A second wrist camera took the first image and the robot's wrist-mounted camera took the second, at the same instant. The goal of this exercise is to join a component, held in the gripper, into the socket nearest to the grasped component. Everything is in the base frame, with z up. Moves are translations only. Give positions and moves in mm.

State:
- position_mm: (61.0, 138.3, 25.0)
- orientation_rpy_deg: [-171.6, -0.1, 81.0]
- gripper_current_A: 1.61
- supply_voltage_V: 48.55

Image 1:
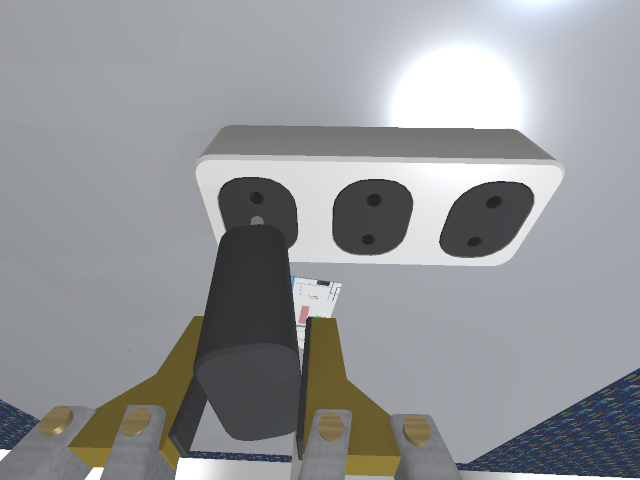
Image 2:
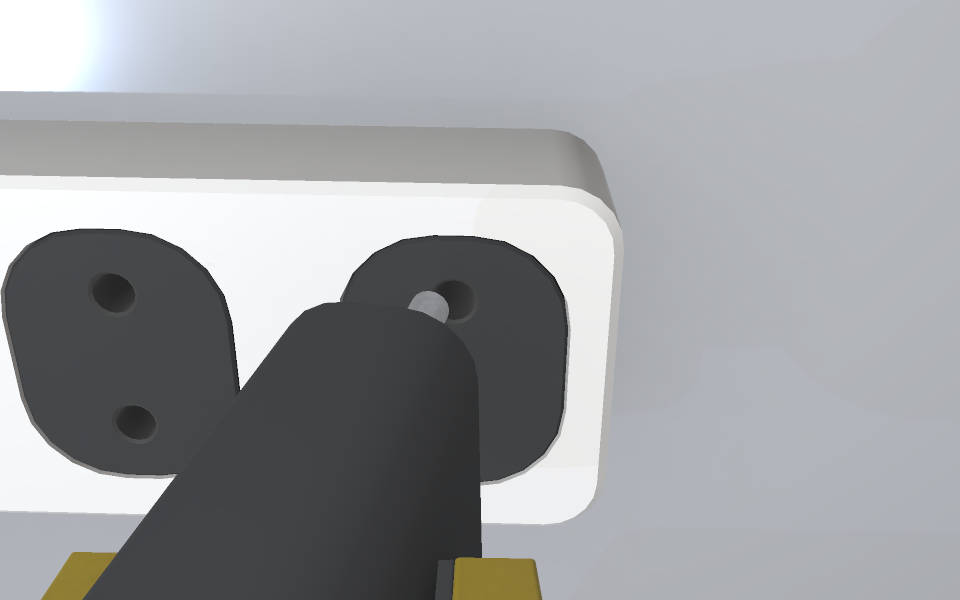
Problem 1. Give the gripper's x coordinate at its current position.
61.0 mm

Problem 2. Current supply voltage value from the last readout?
48.55 V

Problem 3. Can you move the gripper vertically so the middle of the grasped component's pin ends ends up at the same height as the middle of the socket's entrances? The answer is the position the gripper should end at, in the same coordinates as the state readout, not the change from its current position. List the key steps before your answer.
Now at (61.0, 138.3, 25.0)
Move by (0.0, 0.0, -8.7)
x: 61.0 + 0.0 = 61.0
y: 138.3 + 0.0 = 138.3
z: 25.0 - 8.7 = 16.3
Answer: (61.0, 138.3, 16.3)

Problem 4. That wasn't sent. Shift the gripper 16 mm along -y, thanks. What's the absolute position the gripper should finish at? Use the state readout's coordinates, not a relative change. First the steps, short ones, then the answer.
Now at (61.0, 138.3, 25.0)
Move by (0.0, -16.0, 0.0)
x: 61.0 + 0.0 = 61.0
y: 138.3 - 16.0 = 122.3
z: 25.0 + 0.0 = 25.0
Answer: (61.0, 122.3, 25.0)
